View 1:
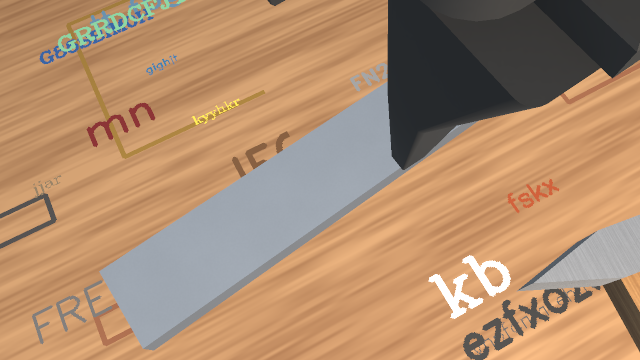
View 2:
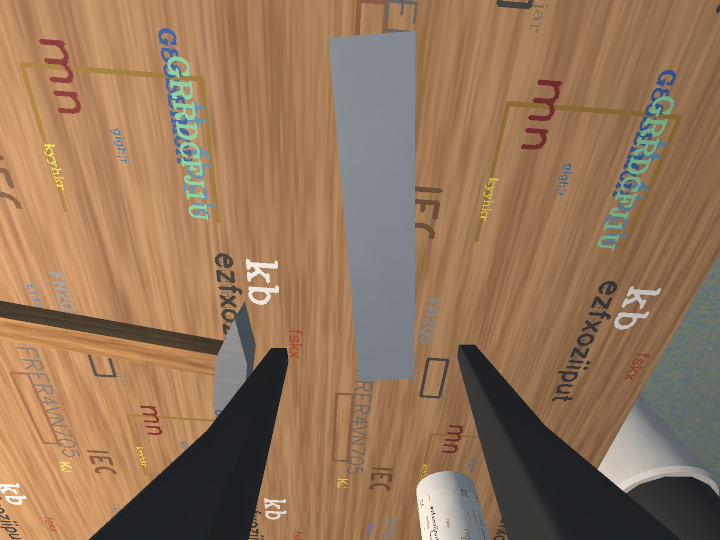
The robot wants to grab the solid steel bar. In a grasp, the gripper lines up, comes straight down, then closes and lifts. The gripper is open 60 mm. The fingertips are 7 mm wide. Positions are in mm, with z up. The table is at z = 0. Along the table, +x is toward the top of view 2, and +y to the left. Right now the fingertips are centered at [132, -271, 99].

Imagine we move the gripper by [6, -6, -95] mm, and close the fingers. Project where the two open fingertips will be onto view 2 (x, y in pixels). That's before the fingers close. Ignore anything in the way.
[328, 239] and [432, 237]

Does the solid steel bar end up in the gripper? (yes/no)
yes

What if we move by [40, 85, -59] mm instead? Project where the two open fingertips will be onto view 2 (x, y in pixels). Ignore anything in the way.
[118, 198] and [248, 194]

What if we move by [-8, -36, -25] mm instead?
[385, 330] and [527, 327]
